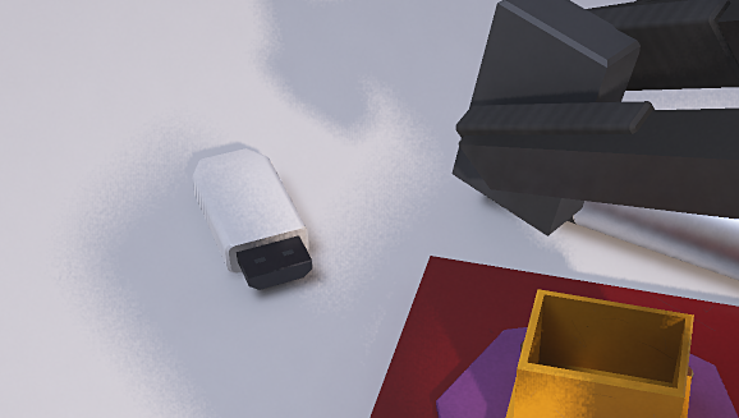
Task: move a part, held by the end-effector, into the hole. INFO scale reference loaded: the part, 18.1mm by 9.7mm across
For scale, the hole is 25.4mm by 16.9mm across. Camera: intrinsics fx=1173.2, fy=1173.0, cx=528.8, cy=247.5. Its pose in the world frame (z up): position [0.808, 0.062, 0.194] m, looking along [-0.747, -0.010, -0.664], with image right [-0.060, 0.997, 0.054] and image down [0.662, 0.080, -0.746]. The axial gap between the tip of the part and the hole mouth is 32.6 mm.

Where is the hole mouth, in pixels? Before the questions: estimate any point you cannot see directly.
(608, 339)

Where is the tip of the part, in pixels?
(516, 194)

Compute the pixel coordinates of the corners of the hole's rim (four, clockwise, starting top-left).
(544, 294), (685, 317), (677, 388), (527, 362)

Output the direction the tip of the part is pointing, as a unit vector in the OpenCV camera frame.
[-0.25, 0.73, 0.64]

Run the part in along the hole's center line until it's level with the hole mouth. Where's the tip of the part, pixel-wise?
(507, 342)

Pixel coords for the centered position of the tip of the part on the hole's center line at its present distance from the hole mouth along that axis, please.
(629, 192)

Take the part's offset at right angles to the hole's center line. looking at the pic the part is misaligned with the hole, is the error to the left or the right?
to the left

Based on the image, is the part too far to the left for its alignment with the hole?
Yes

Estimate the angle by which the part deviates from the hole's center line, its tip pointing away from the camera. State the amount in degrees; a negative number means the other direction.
-1

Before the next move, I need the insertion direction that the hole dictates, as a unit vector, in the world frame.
[0.00, 0.00, -1.00]

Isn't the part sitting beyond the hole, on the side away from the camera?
No

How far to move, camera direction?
3.1 mm away from the camera.

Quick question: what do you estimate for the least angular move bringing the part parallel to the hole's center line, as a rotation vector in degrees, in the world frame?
[11, 1, 0]

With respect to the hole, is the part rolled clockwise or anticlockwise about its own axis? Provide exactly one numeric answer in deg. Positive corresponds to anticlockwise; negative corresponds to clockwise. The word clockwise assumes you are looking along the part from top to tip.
-24

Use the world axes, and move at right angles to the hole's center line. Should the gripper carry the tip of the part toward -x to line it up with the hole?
Yes

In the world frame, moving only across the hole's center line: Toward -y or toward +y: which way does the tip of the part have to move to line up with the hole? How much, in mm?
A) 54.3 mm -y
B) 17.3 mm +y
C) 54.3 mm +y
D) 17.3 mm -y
B

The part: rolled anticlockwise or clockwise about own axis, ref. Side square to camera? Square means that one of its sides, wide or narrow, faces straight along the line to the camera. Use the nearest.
Clockwise

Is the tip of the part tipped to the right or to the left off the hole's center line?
Left

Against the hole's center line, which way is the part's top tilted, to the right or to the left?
Right
